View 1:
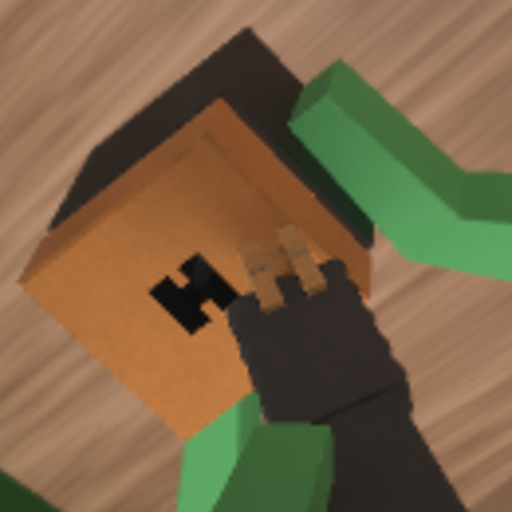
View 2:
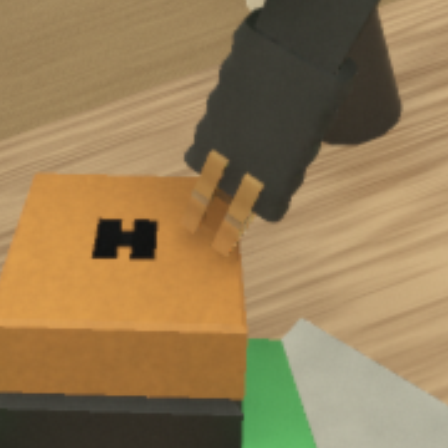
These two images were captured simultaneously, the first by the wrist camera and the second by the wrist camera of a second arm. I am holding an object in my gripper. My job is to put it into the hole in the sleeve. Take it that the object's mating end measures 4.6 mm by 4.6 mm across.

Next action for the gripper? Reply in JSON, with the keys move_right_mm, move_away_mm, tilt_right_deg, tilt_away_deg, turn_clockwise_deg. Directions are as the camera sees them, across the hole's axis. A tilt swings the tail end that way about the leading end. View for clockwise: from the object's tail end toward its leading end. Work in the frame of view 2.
{"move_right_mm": -7.4, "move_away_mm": 0.8, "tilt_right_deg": -15, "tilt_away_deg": 15, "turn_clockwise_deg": -29}
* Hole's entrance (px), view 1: [194, 294]
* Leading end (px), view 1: [270, 258]
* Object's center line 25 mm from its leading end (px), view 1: [377, 483]
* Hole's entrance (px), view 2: [125, 238]
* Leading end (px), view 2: [215, 223]
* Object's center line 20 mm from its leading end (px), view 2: [301, 41]
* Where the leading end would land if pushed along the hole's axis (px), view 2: [215, 246]
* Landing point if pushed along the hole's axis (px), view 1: [274, 242]
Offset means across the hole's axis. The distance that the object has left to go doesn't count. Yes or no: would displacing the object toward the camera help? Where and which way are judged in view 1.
No
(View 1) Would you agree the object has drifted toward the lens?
Yes
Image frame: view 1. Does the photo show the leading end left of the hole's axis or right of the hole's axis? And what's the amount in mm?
Right, 4.9 mm
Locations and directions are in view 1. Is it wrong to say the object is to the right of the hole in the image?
No
